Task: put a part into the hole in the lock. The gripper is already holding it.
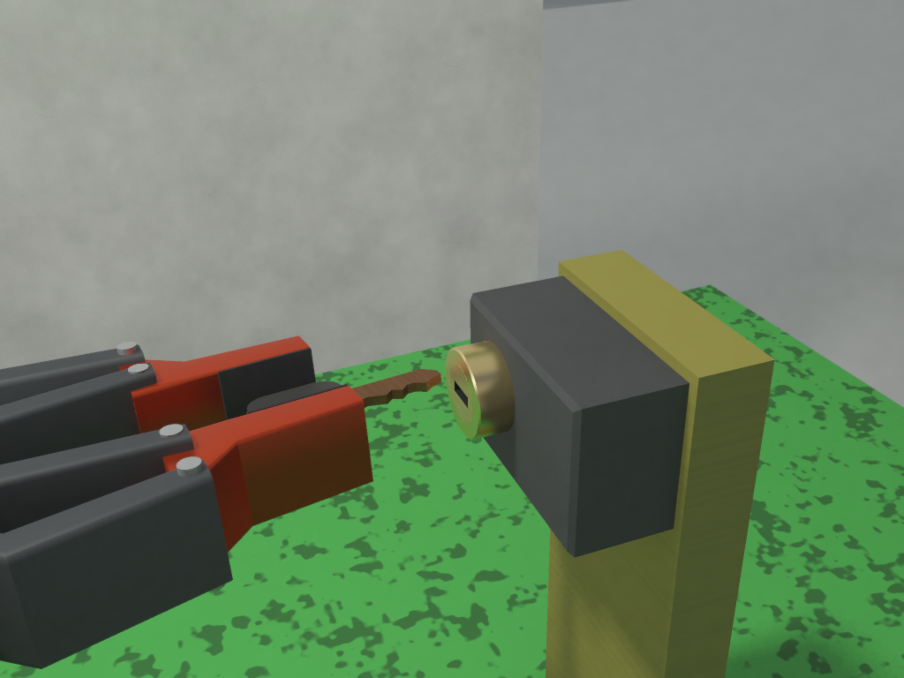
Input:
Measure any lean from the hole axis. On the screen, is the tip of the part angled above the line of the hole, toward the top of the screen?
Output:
Yes
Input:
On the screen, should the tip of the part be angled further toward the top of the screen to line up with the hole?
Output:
No
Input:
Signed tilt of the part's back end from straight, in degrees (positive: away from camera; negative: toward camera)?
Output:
-5°
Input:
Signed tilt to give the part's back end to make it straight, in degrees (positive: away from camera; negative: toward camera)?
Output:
+5°
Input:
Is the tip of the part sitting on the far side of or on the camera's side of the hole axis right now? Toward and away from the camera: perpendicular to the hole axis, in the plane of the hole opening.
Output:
Far side
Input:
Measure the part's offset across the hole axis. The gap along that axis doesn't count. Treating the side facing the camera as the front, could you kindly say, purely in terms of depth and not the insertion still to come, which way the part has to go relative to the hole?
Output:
Toward the front
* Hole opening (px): [461, 394]
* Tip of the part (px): [438, 376]
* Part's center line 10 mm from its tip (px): [401, 386]
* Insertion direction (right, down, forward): [0.93, -0.19, 0.31]
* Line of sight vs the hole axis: 72°
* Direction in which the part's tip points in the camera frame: [0.89, -0.24, 0.39]
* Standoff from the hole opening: 1.6 mm
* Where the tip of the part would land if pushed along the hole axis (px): [445, 374]
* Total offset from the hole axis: 10.7 mm
